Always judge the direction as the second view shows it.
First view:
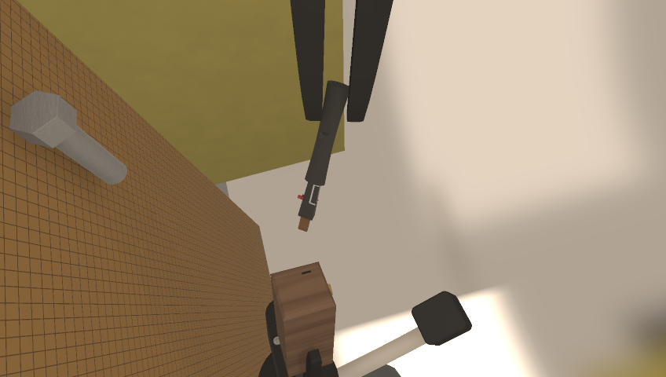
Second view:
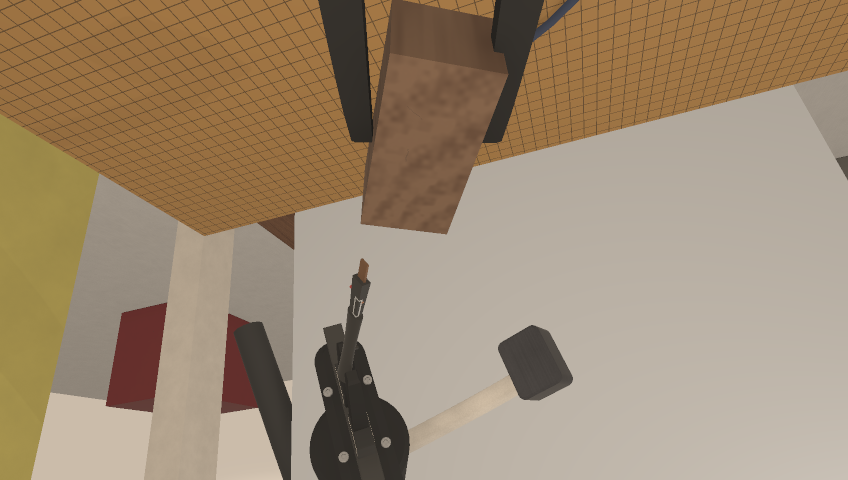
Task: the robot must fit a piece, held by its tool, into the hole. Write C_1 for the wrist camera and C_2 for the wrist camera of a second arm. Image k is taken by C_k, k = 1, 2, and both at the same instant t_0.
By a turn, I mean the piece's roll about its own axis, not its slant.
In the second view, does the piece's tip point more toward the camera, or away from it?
Toward
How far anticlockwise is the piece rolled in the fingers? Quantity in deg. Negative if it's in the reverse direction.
15.8
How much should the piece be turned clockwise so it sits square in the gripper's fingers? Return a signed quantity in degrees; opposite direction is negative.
15.8
